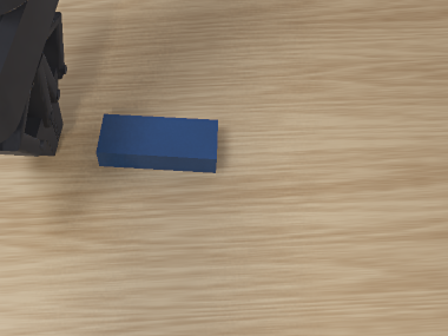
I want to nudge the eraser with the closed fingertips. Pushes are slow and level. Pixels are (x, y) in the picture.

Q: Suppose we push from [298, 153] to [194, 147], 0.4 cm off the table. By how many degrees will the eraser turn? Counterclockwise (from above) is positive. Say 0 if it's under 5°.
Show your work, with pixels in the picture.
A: In the picture, it goes mostly left.
The center of mass is at [158, 143].
The push's line passes through the center of mass.
Pushing left, through the center of mass, slides it with almost no turn.
Answer: 0
